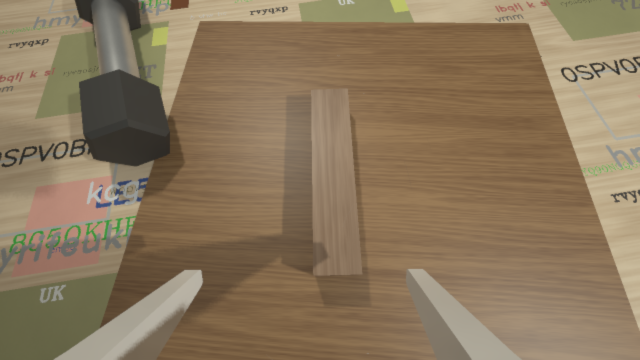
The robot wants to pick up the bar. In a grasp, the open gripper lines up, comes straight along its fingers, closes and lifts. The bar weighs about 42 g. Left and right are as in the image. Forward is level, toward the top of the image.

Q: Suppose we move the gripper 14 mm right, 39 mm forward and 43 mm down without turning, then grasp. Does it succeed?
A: Yes.

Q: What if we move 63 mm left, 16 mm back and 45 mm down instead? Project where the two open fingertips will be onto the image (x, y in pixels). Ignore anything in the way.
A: [121, 309] and [268, 309]

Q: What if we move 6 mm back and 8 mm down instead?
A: [207, 292] and [402, 292]

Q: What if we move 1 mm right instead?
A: [204, 276] and [408, 275]

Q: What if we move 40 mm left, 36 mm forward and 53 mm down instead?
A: [188, 218] and [312, 217]

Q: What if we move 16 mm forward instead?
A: [208, 236] and [401, 234]

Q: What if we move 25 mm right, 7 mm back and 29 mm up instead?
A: [236, 301] and [532, 300]

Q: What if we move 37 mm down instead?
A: [234, 277] and [386, 276]

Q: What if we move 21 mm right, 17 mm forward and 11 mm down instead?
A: [263, 237] and [441, 235]
